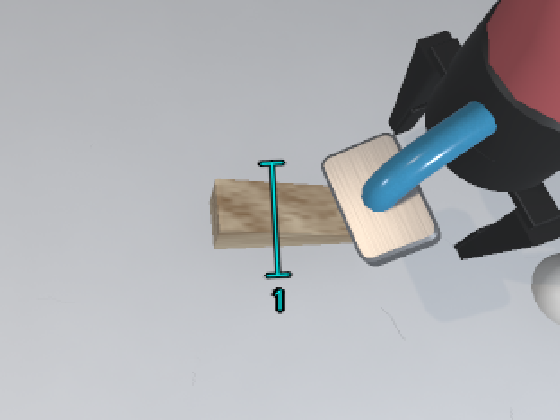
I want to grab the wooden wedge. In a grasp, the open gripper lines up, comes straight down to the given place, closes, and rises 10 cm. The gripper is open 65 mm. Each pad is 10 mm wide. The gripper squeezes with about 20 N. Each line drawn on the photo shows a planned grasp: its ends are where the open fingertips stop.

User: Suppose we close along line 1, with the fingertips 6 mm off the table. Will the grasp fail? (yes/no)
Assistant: no
